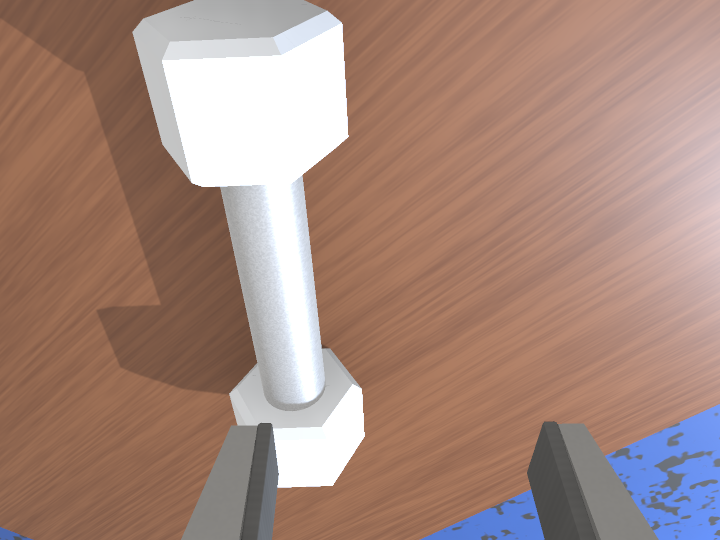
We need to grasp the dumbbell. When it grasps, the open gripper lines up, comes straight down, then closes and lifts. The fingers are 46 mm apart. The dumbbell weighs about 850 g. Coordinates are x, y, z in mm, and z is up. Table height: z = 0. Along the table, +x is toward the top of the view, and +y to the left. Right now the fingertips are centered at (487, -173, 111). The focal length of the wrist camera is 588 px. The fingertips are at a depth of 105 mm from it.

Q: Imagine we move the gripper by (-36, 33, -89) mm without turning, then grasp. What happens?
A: It's held firmly, and lifts cleanly.

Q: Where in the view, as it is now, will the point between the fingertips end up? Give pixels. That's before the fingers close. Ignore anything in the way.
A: (282, 285)

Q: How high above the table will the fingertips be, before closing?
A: 22 mm
